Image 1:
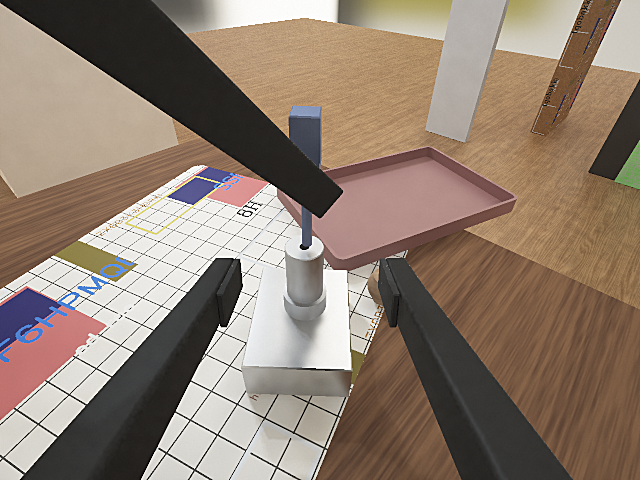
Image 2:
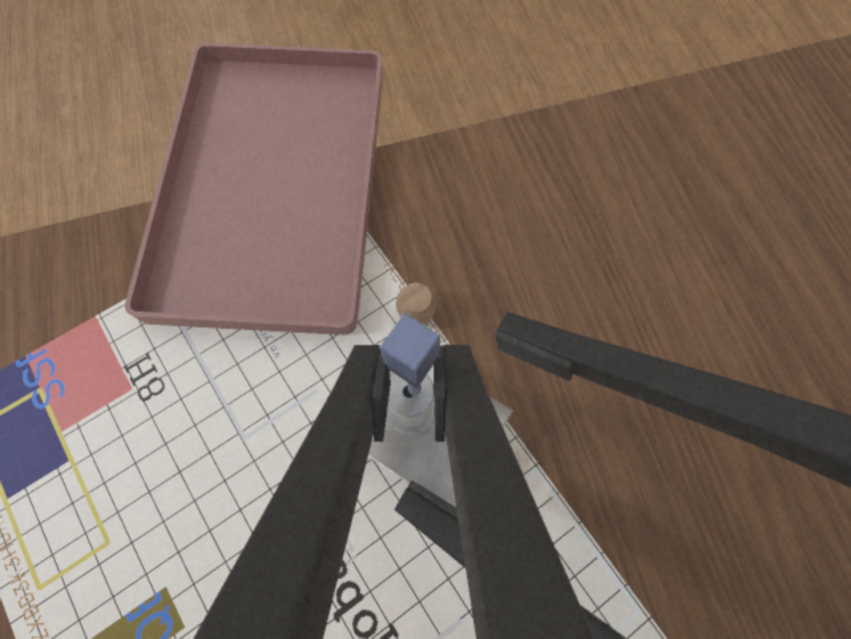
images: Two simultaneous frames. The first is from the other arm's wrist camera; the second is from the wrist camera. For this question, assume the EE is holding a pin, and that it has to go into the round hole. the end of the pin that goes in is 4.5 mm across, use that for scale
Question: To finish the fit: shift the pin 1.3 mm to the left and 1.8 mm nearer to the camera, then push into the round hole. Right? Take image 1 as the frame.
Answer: Not yet. That move goes the wrong way. Shift the pin 1.3 mm to the left and 1.8 mm further from the camera. Then guide it straight in.
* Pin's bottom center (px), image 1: (307, 244)
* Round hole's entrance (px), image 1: (304, 246)
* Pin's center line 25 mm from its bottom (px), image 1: (306, 197)
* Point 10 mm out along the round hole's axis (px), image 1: (304, 229)
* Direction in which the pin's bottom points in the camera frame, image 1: [-0.01, 0.77, 0.63]
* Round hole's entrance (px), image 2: (408, 391)
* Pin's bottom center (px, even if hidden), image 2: (414, 389)
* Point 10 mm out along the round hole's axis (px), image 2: (408, 385)
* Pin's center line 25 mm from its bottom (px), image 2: (413, 373)
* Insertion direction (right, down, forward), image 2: [0.00, 0.33, 0.95]
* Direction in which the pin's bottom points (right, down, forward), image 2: [0.00, 0.33, 0.95]
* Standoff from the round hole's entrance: 2.8 mm
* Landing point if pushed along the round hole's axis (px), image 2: (415, 390)
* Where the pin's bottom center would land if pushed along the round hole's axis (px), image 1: (307, 249)
